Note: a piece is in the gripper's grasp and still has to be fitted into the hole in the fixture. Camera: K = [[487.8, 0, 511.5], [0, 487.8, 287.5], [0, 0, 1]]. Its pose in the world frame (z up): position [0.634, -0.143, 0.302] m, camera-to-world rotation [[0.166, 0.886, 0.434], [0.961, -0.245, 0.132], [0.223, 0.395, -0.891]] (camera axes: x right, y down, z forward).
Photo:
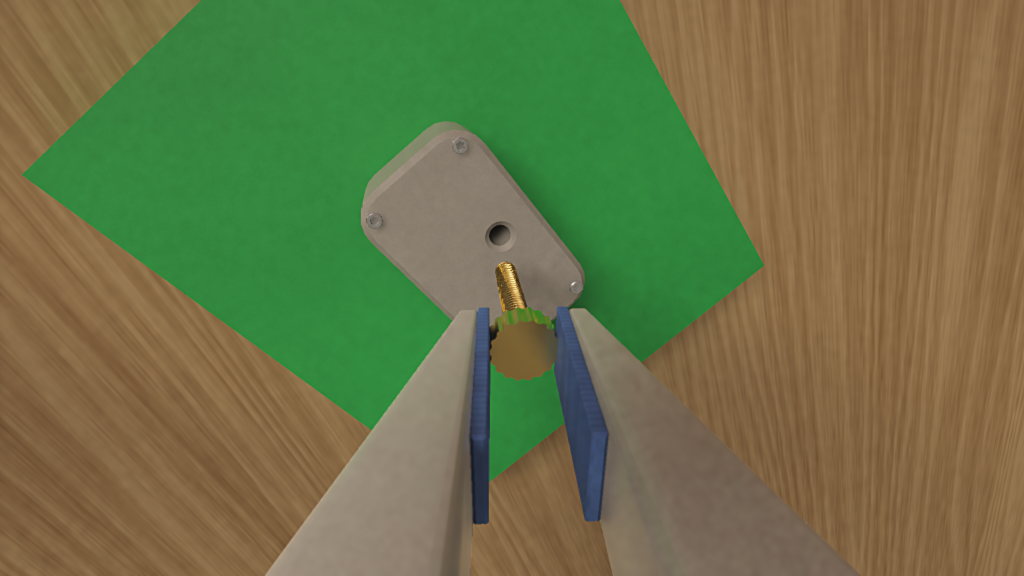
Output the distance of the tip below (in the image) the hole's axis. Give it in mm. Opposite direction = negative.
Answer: +5.9
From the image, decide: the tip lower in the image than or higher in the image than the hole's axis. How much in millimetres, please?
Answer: lower, 5.9 mm
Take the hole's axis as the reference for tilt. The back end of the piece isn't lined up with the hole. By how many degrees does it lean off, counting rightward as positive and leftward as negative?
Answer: -6°
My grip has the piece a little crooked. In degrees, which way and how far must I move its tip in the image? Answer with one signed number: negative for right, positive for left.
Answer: 6°
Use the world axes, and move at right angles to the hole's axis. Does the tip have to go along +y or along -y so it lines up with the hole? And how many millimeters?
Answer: +y, 2.2 mm
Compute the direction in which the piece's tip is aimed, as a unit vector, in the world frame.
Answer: [-0.03, 0.12, -0.99]
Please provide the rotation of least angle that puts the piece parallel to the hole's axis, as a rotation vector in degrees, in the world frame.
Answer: [-7, -1, 0]
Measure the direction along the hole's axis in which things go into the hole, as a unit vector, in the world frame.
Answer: [0.00, 0.00, -1.00]
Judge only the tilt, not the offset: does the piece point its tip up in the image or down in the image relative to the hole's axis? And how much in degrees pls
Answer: up, 3°
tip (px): [505, 271]
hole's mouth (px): [500, 236]
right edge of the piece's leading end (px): [516, 270]
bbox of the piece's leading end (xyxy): [494, 261, 516, 280]
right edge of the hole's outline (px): [511, 236]
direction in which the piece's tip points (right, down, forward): [-0.11, -0.44, 0.89]
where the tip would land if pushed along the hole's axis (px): [497, 256]
